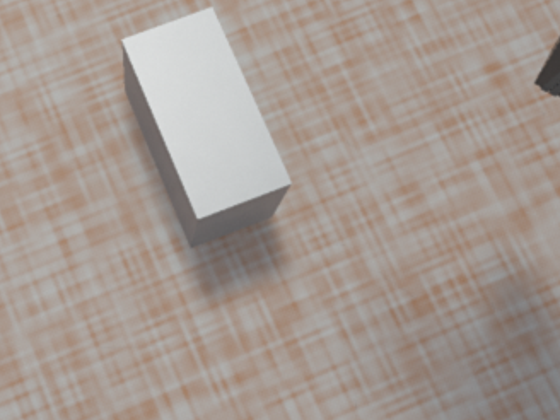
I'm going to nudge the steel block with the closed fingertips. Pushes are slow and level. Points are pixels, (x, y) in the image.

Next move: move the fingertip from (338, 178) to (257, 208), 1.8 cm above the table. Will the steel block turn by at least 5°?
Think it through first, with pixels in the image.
In the image, it goes mostly left.
The center of mass is at (200, 132).
The push's line passes below the center of mass.
Pushing left, below the center of mass, turns it clockwise.
Answer: Yes
